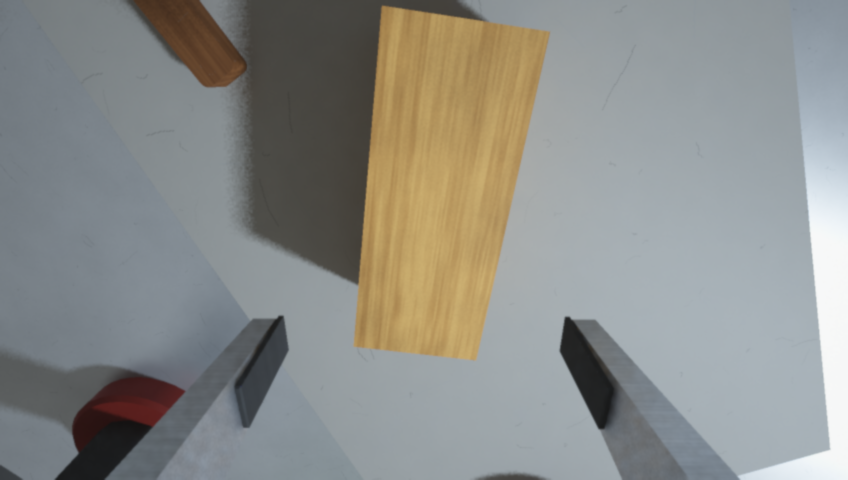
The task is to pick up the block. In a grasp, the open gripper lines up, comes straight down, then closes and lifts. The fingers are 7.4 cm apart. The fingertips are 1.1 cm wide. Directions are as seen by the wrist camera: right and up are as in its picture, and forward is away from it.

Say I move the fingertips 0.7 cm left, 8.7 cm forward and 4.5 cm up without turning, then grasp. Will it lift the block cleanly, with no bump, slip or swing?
No.

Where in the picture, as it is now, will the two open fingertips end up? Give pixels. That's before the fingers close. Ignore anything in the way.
(334, 199) and (486, 199)

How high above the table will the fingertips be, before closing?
3.7 cm

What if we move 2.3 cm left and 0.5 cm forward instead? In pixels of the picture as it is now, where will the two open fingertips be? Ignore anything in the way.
(211, 328) and (472, 329)

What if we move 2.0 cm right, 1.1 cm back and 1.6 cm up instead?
(355, 276) and (662, 277)
